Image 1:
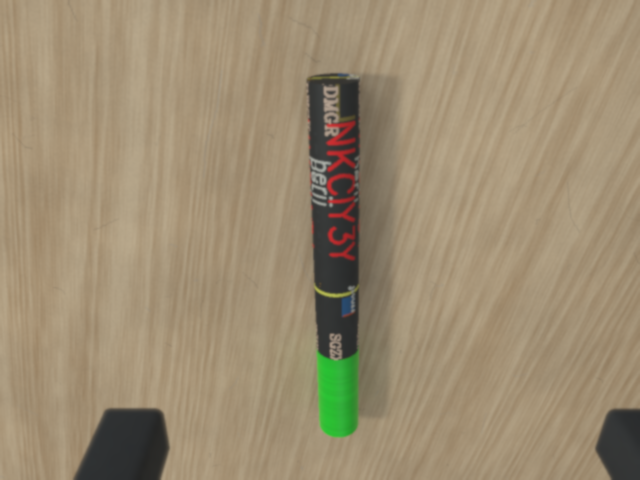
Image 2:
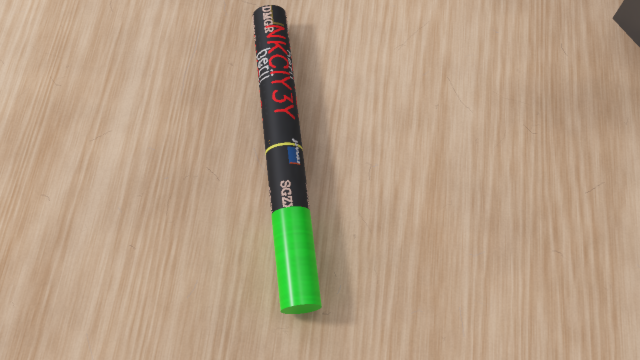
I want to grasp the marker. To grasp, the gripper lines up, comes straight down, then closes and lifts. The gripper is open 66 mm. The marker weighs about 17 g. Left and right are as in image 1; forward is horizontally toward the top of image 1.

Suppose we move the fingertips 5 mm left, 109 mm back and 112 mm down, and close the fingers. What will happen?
It's held firmly, and lifts cleanly.

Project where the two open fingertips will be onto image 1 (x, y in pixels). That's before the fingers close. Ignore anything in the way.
(252, 410) and (408, 411)

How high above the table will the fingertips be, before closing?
3 mm

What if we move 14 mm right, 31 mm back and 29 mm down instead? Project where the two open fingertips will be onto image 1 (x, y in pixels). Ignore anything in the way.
(279, 427) and (572, 427)

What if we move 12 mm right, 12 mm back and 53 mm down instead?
(272, 296) and (539, 297)
